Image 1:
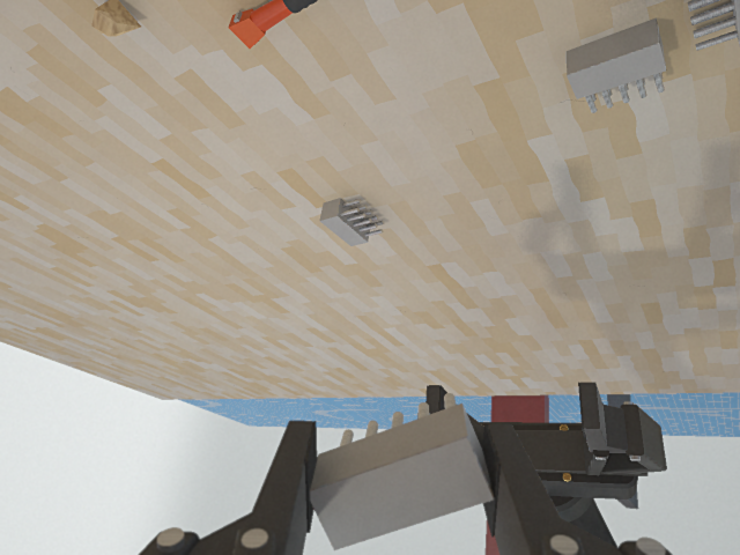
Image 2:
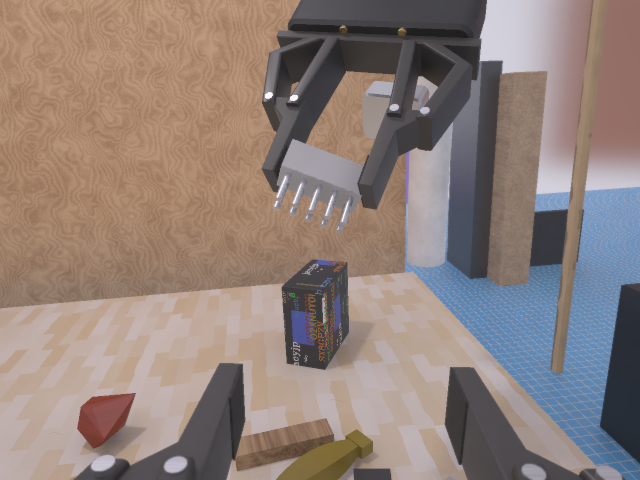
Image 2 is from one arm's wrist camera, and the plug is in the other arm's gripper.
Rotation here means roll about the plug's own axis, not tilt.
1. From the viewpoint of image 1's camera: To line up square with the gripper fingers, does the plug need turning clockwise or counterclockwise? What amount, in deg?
24° clockwise
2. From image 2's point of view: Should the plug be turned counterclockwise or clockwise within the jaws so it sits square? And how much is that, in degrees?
24° counterclockwise
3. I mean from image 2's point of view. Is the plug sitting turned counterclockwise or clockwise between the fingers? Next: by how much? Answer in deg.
24° clockwise
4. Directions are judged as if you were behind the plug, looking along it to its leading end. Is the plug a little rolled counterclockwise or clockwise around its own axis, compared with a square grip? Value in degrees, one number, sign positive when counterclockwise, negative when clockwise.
+24
